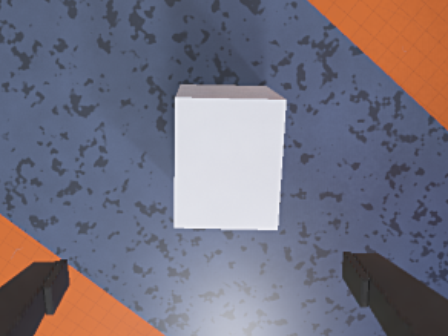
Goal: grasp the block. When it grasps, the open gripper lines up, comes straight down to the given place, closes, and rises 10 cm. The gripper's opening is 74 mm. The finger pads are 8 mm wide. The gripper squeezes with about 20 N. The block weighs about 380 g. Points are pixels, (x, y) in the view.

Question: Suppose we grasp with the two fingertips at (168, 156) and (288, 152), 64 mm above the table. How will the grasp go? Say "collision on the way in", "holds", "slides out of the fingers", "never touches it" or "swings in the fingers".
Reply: holds
